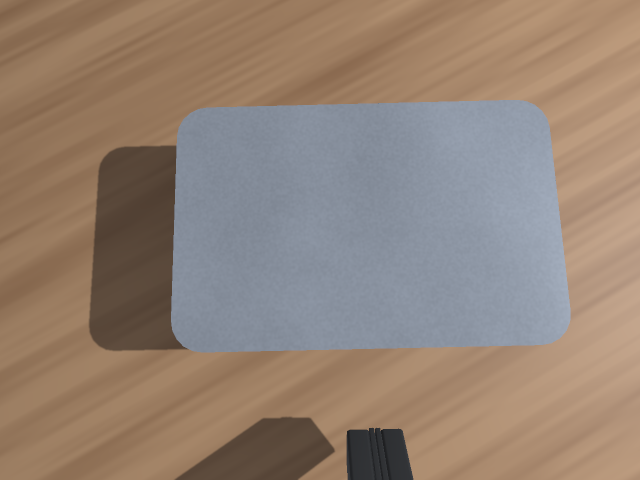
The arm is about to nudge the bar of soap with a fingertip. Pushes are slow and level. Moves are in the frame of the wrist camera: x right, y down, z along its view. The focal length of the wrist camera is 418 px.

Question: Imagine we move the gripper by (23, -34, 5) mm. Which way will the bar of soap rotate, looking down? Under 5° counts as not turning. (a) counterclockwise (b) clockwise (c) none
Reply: a
